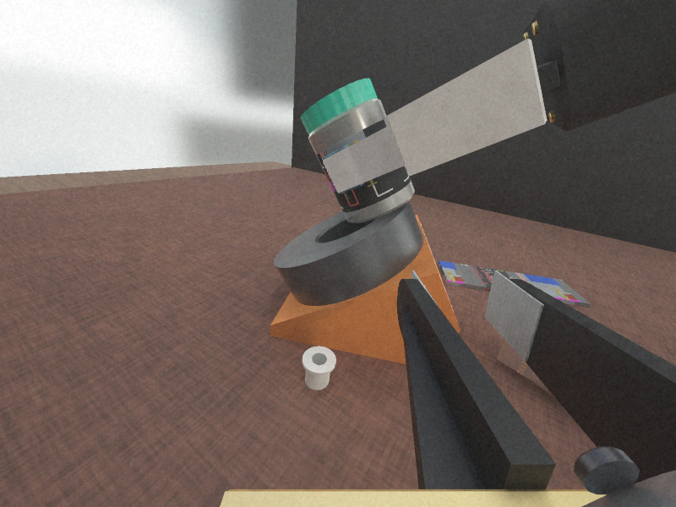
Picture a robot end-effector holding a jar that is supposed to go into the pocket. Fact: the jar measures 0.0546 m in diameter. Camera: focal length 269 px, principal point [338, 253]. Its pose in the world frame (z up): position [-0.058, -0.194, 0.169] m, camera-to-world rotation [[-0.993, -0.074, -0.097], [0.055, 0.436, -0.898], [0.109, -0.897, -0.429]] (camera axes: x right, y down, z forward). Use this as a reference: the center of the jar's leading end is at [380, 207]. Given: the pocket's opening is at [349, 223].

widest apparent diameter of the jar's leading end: 67 px
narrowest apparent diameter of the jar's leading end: 15 px
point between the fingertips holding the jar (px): [350, 164]
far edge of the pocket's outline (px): [347, 216]
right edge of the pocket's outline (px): [382, 208]
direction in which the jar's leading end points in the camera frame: [0.43, 0.85, 0.31]
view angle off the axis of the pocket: 77°
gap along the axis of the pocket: 2.0 mm
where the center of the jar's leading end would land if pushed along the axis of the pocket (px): [381, 209]

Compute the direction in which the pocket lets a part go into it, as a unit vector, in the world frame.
[-0.52, 0.12, -0.84]

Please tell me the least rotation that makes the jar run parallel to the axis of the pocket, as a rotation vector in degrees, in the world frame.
[0, 0, 0]

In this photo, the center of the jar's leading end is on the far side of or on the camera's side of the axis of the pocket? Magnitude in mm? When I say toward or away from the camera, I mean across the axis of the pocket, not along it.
Unclear from this view: probably between 13.0 mm to the camera's side and 1.0 mm to the far side. A closer look or another angle would help.

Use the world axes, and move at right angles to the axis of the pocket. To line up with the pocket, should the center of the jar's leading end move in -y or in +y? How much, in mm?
Can't tell exactly from this view: somewhere between 8.0 mm -y and 7.0 mm +y. I'd look again from closer, or from another side.

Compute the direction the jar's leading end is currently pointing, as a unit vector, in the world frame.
[-0.52, 0.12, -0.84]

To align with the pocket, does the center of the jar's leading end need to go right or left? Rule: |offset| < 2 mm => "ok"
left

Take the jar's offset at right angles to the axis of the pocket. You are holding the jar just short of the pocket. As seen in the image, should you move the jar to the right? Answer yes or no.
No
